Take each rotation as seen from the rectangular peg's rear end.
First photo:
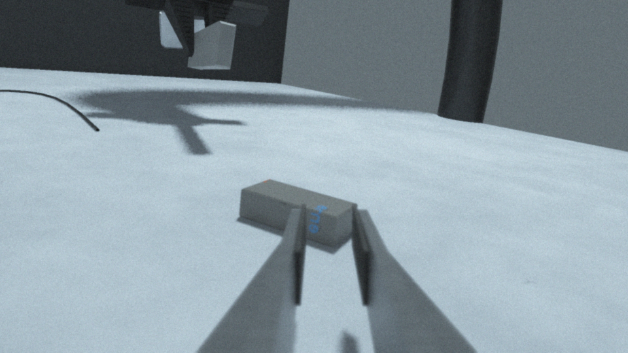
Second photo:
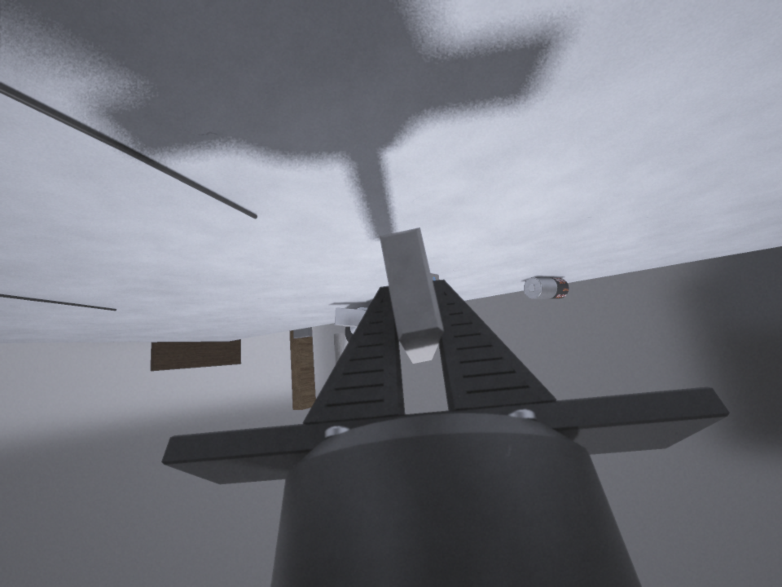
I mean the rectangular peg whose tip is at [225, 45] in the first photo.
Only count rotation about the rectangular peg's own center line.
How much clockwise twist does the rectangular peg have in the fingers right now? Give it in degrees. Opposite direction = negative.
-5
